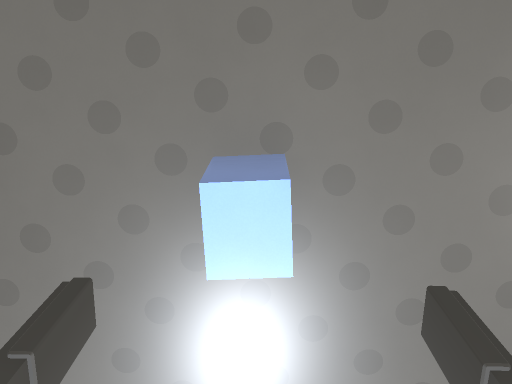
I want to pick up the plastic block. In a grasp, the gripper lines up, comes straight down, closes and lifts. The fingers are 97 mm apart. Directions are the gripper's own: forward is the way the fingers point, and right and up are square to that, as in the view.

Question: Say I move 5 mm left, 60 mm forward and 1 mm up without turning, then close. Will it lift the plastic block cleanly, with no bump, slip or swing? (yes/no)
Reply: no

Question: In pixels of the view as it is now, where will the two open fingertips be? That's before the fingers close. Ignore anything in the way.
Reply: (132, 229) and (364, 234)

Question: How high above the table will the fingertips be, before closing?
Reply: 65 mm
